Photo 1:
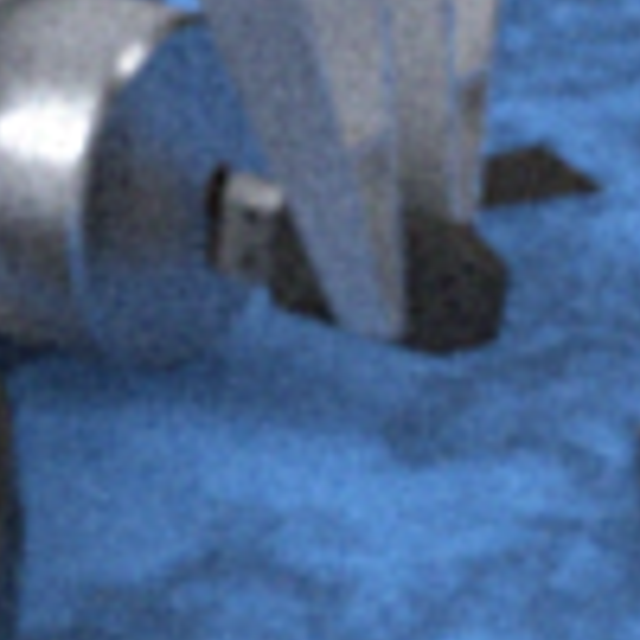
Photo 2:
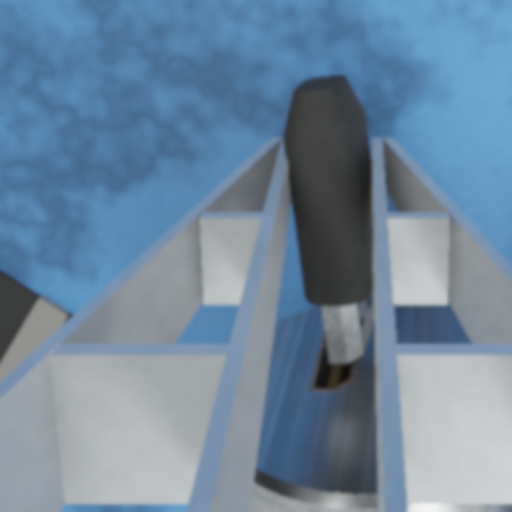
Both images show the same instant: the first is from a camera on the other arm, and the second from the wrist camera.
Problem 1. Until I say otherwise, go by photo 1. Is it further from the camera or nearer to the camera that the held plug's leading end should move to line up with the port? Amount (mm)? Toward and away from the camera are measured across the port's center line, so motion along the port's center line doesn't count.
further, 3.1 mm

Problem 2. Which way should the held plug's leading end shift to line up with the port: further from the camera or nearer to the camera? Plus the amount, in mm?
further, 3.1 mm

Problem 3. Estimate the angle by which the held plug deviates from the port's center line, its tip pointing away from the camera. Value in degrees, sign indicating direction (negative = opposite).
-7

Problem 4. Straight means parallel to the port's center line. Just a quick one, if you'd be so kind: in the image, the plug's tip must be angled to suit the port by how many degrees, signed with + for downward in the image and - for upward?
+3°

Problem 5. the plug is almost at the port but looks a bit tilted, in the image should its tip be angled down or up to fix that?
its tip should be angled down.

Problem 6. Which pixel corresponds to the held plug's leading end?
(228, 225)

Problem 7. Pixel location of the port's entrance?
(218, 220)

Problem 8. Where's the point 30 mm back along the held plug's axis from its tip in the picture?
(433, 286)

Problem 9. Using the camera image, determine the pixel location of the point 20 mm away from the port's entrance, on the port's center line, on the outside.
(344, 251)

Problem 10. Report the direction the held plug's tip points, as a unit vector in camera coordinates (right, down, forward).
[-0.91, -0.30, 0.29]

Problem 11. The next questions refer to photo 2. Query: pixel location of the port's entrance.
(336, 358)

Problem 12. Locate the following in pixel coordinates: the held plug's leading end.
(354, 340)

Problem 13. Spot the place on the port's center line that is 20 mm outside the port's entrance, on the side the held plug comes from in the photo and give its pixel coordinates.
(330, 235)

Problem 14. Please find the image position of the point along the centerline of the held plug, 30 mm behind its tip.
(328, 142)

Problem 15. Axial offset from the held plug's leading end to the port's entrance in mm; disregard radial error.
3.8 mm

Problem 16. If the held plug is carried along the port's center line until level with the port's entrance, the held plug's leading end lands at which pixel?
(355, 363)

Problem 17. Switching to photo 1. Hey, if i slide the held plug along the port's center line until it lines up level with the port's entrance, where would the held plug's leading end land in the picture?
(204, 219)

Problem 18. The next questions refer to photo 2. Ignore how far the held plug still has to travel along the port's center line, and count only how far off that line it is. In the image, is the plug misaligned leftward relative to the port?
No

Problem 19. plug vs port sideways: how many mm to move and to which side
2.7 mm, left
